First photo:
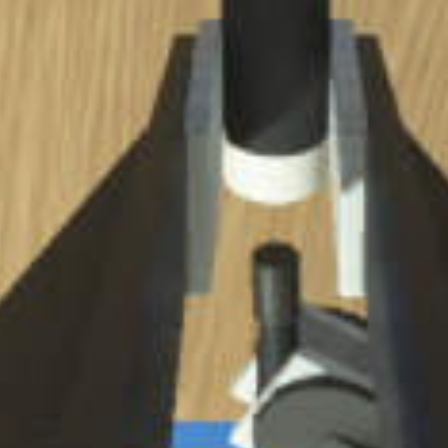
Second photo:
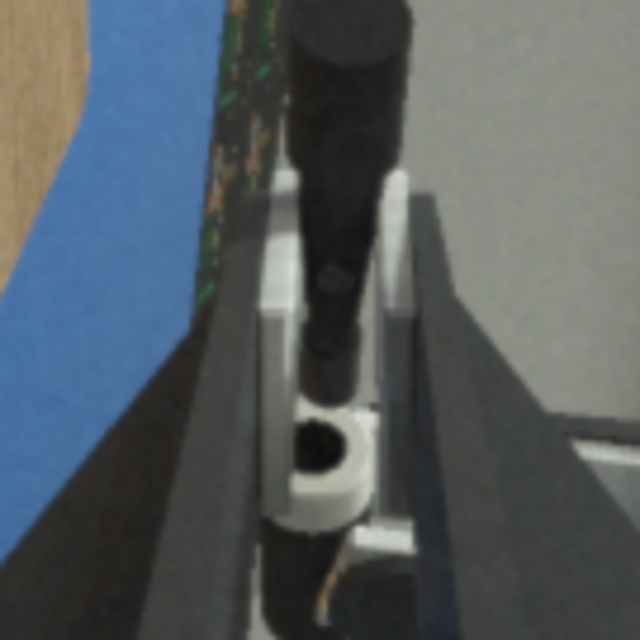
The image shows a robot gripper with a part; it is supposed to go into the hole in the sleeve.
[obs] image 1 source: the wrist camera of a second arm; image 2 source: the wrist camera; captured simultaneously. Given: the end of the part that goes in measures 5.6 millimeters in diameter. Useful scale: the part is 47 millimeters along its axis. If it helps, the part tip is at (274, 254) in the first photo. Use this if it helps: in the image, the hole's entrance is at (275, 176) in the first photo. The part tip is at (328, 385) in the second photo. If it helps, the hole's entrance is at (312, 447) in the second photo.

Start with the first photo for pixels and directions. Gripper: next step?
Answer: Move the part 1 mm to the far side. Then push it straight in.
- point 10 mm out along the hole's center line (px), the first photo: (275, 249)
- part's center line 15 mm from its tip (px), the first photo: (279, 359)
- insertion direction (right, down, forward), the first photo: [0.00, -0.85, -0.52]
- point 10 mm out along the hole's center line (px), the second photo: (312, 384)
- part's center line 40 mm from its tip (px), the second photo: (346, 86)
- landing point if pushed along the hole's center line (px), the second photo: (327, 446)
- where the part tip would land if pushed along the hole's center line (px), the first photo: (274, 182)

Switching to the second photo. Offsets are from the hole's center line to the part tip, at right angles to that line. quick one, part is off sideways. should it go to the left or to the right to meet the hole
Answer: to the left
